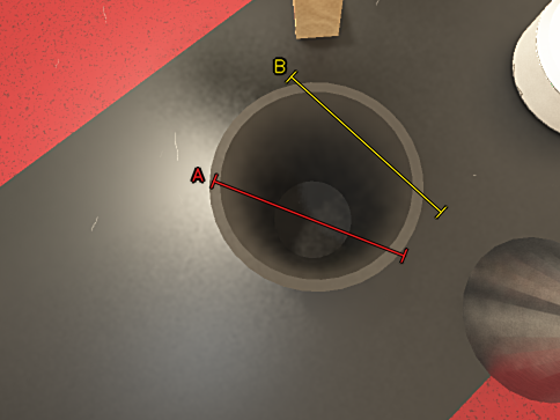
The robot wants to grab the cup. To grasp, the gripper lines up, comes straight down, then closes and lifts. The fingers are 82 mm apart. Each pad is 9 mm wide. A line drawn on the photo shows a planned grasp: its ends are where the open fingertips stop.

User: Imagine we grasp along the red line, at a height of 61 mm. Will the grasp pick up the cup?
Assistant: Yes.
